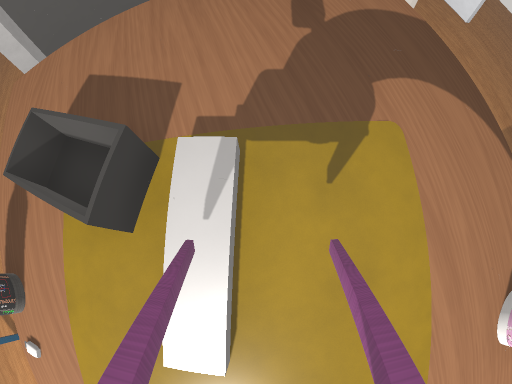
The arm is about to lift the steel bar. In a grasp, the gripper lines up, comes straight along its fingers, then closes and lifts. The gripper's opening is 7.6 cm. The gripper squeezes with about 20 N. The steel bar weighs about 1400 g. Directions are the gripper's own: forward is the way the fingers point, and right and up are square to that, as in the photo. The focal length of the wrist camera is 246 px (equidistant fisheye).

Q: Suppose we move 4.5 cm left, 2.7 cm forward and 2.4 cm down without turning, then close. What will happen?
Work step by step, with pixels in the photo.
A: Open fingertips: [149, 248] and [251, 252]
Their height above the table: 0.9 cm
Way in: clear.
The fingers overlap it by 2.3 cm from their tips.
Width at the pads: 4.3 cm
Once gripped, the pads press on it head-on.
Weight: about 1400 g
Center of mass: [200, 255]
The pads can hold that.
Answer: It's held firmly, and lifts cleanly.

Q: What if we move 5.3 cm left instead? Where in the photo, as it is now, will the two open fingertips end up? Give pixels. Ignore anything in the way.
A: [115, 240] and [235, 246]

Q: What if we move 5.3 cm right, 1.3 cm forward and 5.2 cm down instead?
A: [283, 295] and [381, 287]

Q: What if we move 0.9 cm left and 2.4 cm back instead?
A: [165, 271] and [323, 273]
